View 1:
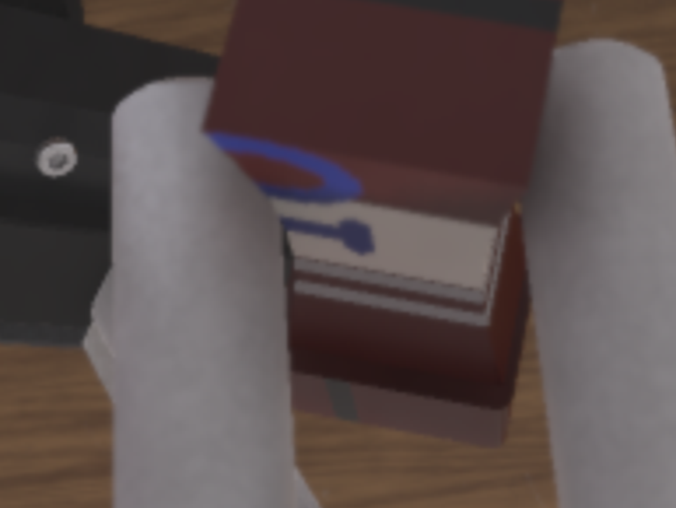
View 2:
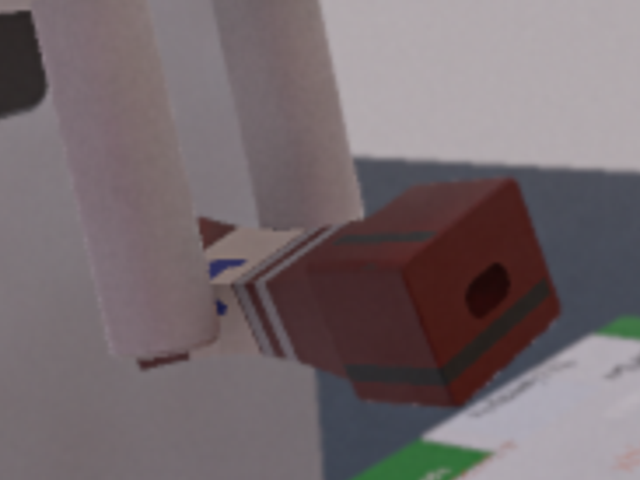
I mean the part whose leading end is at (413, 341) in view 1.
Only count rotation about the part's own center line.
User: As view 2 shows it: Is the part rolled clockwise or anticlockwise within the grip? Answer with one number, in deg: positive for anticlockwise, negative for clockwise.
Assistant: +16.6

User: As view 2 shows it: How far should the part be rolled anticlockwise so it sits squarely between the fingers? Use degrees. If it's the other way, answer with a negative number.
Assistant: -16.6

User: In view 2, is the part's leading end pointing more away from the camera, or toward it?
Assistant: Toward

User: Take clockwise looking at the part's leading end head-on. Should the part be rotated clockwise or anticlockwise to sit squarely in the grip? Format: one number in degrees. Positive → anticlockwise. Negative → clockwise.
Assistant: -16.6
